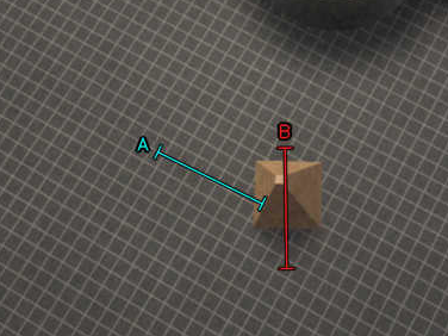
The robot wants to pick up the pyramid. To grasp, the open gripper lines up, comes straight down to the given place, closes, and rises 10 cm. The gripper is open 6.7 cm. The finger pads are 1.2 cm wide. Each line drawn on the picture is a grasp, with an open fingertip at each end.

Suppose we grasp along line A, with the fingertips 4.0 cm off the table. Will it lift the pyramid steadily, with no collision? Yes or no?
No
